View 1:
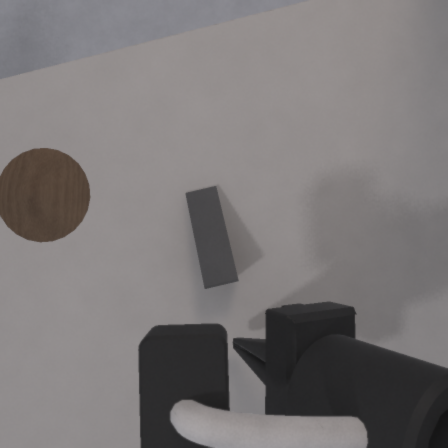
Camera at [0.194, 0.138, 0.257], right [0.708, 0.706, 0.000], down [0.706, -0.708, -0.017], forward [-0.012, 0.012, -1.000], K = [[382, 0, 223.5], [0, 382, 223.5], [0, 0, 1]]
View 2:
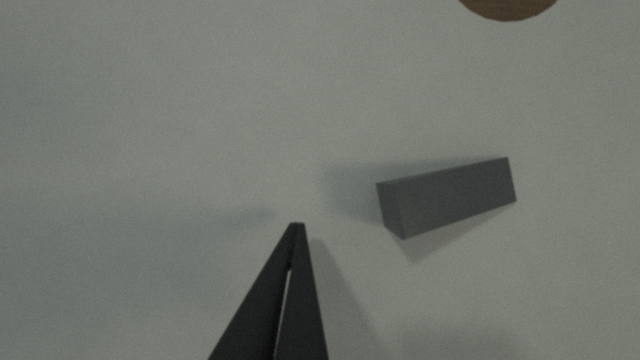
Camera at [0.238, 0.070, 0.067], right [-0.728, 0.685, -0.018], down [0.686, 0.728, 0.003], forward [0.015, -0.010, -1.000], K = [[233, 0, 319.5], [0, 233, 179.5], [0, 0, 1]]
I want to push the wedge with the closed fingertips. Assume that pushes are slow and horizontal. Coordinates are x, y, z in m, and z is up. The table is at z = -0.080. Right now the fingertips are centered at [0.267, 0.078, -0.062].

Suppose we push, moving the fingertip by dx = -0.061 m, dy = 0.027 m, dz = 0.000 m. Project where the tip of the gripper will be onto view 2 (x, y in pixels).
[411, 185]

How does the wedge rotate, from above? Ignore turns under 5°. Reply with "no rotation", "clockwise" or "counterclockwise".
clockwise

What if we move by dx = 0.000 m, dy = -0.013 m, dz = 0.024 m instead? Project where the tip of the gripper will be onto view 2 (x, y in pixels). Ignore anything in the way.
[272, 215]

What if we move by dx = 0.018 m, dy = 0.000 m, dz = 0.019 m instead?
[265, 259]
